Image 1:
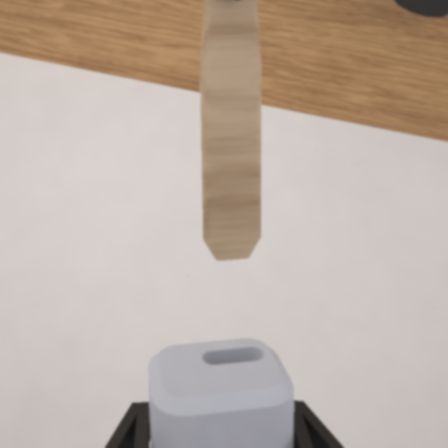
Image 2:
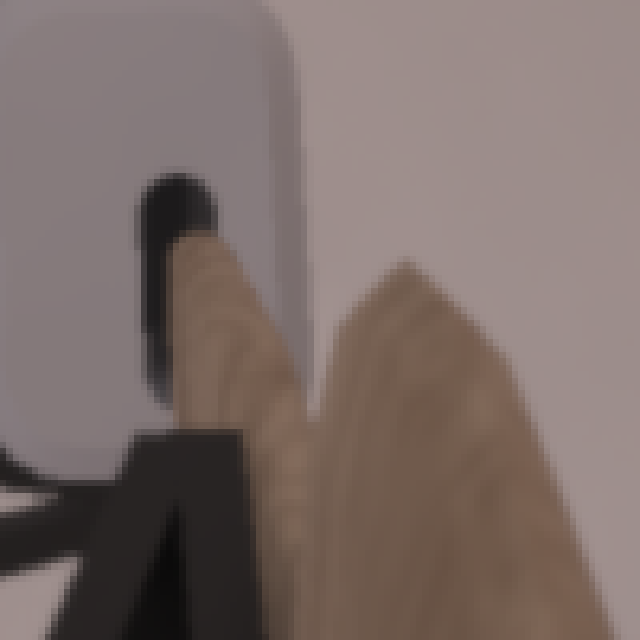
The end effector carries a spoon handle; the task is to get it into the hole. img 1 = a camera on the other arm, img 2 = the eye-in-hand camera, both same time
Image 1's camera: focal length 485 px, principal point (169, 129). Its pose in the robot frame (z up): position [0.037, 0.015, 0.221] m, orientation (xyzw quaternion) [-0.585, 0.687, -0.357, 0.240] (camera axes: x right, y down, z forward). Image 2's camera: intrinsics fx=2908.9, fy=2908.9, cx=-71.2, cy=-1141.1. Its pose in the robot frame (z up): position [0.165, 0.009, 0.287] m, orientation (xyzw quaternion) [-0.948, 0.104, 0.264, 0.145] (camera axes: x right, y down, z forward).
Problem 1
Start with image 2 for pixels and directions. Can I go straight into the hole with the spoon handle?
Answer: Yes. It's lined up and straight, so guide it straight in.
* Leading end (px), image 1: (232, 257)
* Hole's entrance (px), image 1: (233, 355)
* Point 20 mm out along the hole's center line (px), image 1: (232, 260)
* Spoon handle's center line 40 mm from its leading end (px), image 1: (230, 44)
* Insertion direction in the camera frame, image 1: [0.03, 0.99, 0.16]
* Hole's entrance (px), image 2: (181, 292)
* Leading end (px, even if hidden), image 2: (202, 346)
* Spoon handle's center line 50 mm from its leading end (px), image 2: (288, 568)
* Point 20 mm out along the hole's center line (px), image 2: (201, 344)
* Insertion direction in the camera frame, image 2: [0.03, 0.33, 0.94]
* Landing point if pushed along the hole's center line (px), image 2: (181, 292)
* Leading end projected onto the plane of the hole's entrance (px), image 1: (233, 355)
